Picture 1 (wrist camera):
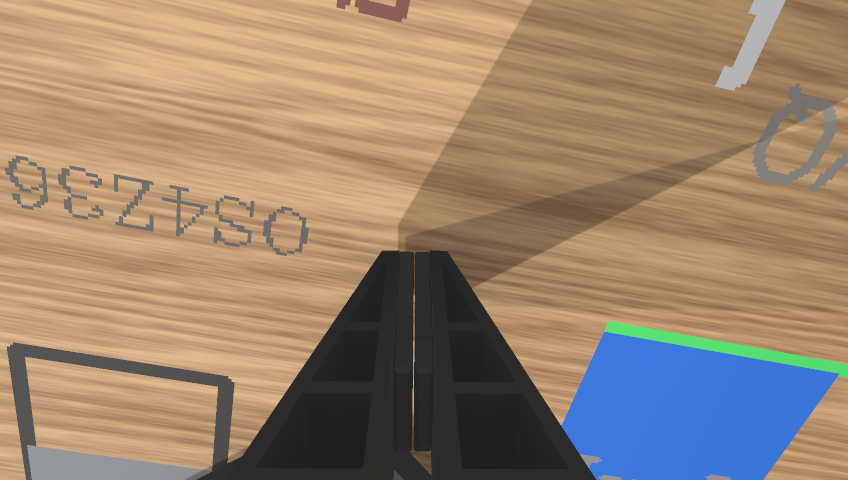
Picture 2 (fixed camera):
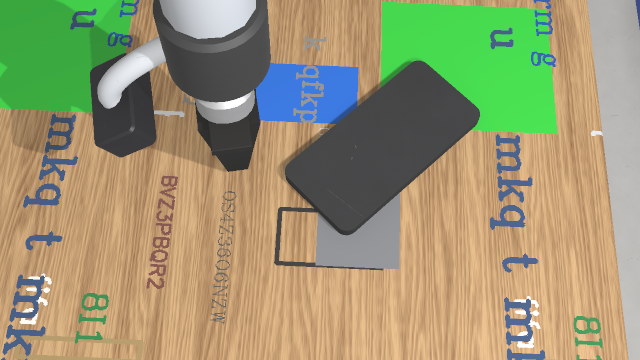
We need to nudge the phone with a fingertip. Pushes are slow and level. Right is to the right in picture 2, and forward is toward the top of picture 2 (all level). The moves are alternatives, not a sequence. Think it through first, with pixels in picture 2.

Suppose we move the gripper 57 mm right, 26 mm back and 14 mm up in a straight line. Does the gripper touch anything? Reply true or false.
Path of the gripper's tip: (237, 163) to (316, 188)
Height above the table: 4 mm to 18 mm
Nothing is in the way.
Answer: false

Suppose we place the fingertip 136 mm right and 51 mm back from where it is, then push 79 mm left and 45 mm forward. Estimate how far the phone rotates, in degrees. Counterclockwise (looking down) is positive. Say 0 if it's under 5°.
Center of mass: (383, 144)
Path: (429, 230) to (316, 171)
Looking along the push, its line passes 44 mm left of the center of mass.
Pushing on the left turns it clockwise.
Answer: -36
